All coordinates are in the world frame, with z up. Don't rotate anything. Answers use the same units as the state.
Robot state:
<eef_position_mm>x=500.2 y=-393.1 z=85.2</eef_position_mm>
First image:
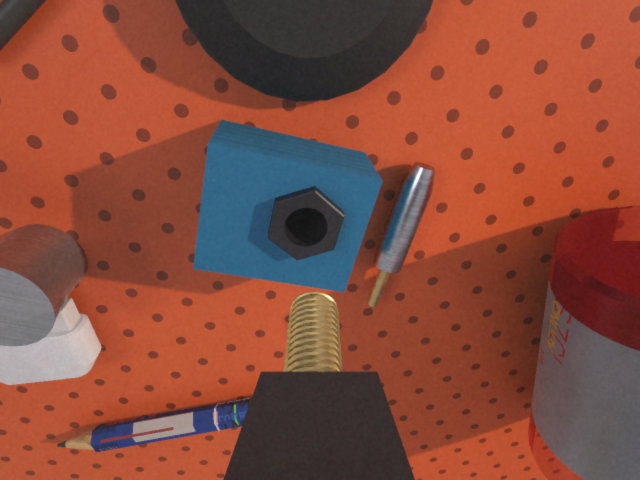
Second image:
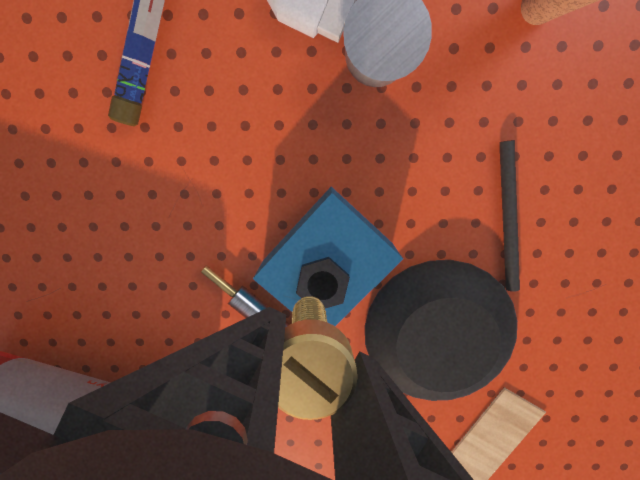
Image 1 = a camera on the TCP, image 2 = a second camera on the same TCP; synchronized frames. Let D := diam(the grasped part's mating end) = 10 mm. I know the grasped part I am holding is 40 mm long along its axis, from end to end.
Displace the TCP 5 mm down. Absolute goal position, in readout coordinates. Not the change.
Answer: x=500.2 y=-393.1 z=80.2
